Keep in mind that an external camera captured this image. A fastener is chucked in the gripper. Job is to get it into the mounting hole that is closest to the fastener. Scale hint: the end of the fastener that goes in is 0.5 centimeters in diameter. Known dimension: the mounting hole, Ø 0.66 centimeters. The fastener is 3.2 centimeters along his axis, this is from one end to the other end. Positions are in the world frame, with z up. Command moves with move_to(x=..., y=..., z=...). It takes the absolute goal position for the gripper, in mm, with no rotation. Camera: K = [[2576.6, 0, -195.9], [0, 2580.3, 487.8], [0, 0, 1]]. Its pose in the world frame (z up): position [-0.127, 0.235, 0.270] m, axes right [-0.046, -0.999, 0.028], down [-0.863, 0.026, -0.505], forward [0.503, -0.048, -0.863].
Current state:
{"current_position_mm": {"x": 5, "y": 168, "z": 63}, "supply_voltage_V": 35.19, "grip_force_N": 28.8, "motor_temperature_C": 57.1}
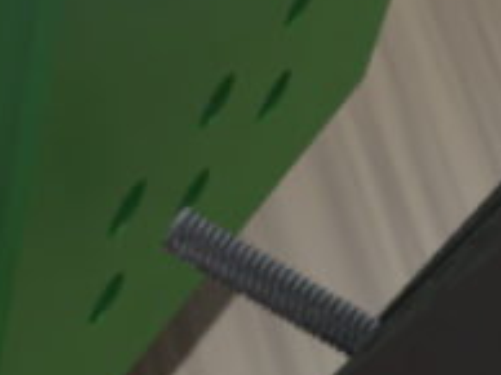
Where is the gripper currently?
{"x": 5, "y": 168, "z": 63}
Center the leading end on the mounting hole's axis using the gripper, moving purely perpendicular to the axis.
move_to(x=5, y=168, z=62)
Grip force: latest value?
28.8 N
